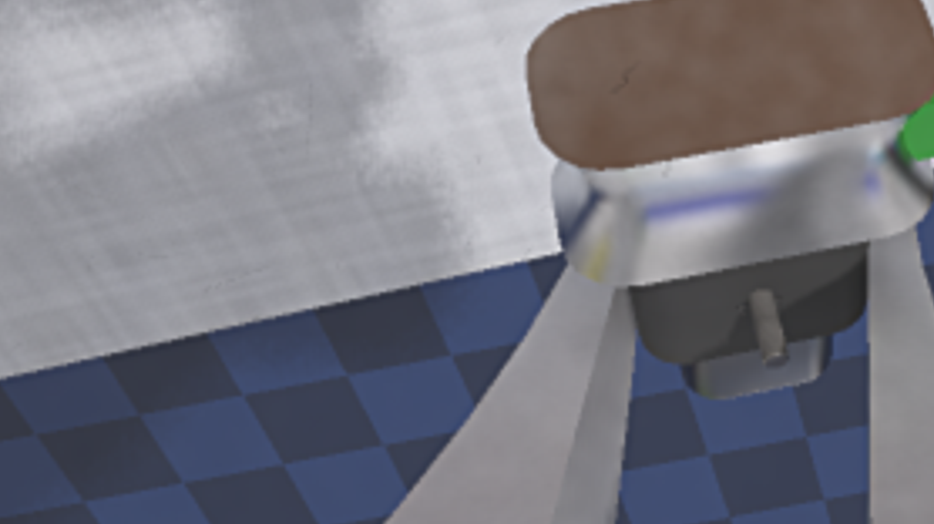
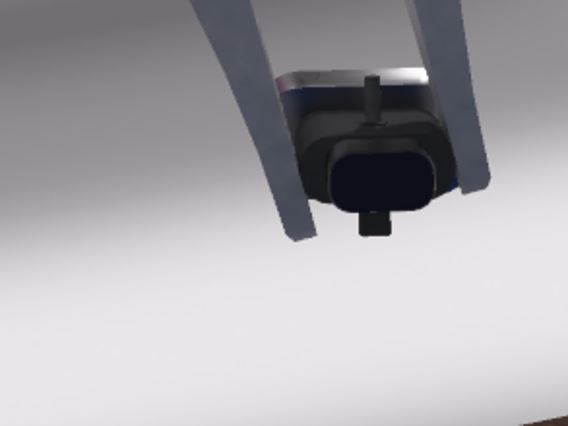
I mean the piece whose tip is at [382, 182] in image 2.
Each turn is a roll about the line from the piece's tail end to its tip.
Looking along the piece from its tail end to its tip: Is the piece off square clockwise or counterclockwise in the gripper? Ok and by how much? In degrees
Counterclockwise, 14.1°
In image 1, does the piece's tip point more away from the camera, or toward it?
Away
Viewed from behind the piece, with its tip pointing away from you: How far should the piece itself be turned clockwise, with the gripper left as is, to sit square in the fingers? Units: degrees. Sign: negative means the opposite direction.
14.1
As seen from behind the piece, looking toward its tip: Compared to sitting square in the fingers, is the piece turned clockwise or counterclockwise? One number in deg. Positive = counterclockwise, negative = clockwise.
14.1
